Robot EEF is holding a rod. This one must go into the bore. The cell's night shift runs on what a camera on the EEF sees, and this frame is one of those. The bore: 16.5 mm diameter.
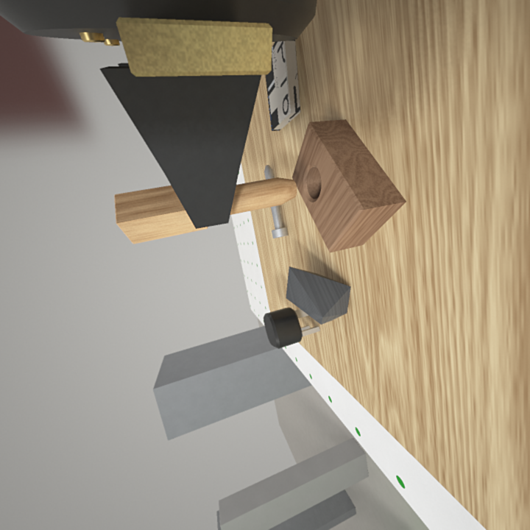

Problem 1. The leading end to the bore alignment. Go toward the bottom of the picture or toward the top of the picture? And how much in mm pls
Up, 1 mm
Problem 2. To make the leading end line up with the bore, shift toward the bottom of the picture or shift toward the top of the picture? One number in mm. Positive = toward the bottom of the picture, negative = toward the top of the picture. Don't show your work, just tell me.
-1
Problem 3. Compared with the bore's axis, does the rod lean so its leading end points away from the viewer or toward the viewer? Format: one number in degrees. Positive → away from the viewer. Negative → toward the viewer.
-1.5
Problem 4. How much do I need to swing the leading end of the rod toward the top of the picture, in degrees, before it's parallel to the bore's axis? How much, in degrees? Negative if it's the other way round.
-1.8
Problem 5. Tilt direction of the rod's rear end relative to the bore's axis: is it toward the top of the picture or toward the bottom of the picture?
Down
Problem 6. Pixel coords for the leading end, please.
(293, 188)
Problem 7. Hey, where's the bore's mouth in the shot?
(311, 183)
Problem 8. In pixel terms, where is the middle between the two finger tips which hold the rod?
(207, 210)
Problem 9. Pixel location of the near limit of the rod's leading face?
(296, 188)
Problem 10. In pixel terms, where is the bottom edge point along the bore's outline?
(312, 199)
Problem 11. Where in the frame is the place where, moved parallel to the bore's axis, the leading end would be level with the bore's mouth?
(311, 186)
